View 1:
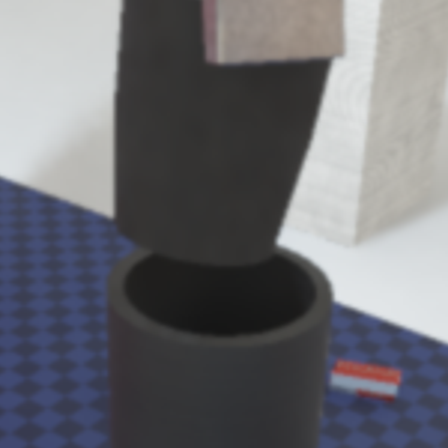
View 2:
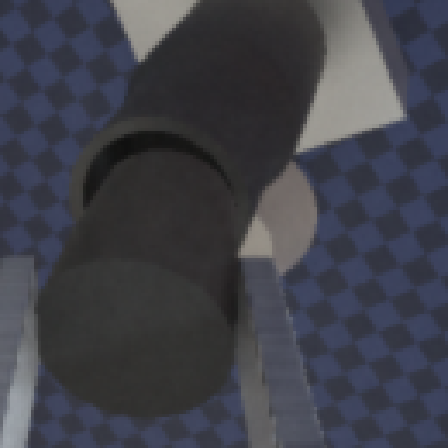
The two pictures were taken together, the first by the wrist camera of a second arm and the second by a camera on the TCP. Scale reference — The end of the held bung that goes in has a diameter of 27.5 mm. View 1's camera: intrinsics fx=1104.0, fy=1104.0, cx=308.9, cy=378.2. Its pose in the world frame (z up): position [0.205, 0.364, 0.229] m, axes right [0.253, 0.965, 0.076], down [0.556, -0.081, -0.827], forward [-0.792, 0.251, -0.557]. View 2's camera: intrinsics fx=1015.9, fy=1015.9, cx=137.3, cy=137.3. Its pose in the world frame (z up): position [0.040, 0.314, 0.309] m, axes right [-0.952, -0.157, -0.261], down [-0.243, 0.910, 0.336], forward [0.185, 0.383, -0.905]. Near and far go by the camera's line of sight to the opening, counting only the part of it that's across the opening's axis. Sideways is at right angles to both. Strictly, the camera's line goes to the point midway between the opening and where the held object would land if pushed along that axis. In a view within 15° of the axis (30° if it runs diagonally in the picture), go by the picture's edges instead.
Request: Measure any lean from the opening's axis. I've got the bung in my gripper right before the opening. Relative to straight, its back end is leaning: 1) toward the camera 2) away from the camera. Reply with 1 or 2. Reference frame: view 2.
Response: 2
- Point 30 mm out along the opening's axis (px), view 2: (108, 284)
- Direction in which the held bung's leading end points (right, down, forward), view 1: [-0.20, 0.89, 0.42]
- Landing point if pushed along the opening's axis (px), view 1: (194, 277)
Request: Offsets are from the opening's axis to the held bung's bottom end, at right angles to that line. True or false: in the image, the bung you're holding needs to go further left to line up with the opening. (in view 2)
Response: True
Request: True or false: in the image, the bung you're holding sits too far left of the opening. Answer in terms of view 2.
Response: False
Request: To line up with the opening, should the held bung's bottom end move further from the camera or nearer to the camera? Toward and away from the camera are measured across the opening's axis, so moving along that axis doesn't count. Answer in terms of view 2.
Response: Further
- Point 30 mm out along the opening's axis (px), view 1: (228, 84)
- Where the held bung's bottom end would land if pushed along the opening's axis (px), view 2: (176, 192)
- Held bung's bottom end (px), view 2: (167, 208)
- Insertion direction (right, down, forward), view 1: [-0.08, 0.83, 0.56]
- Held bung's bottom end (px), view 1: (195, 234)
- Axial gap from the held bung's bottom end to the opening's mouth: 6.9 mm
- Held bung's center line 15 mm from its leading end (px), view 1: (212, 131)
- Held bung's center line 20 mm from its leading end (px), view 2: (147, 282)
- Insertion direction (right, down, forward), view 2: [0.26, -0.34, 0.90]
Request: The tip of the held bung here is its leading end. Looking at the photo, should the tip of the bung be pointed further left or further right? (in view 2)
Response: It should be pointed further right.
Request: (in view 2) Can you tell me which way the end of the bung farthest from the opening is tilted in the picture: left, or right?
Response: Right
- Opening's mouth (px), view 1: (220, 285)
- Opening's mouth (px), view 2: (157, 205)
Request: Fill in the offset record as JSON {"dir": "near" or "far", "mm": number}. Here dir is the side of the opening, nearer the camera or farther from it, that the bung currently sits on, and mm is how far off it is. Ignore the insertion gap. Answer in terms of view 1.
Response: {"dir": "far", "mm": 2.2}
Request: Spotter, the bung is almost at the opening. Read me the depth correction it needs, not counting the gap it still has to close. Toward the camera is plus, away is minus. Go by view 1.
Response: +2.2 mm
